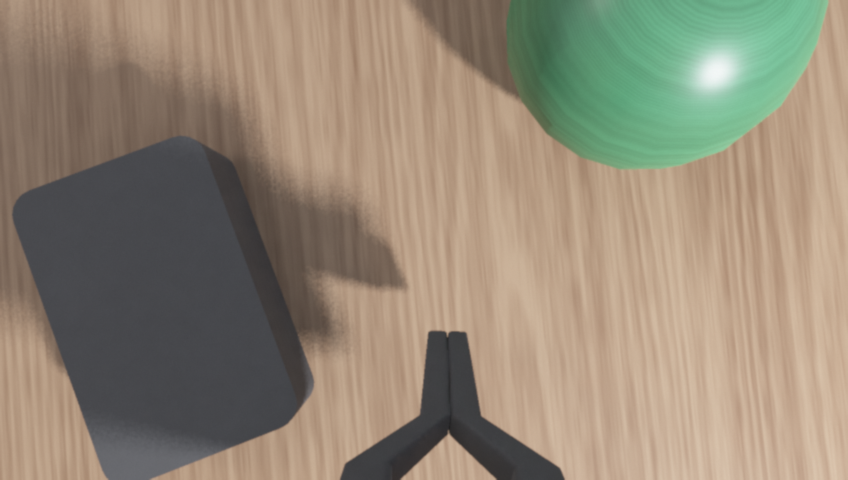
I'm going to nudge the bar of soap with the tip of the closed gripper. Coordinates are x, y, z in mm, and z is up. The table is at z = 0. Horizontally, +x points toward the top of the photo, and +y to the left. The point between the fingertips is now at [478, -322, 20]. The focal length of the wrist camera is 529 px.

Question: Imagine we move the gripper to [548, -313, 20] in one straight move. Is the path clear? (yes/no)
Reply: yes

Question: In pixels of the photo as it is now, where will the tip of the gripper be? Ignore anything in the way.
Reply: [417, 100]
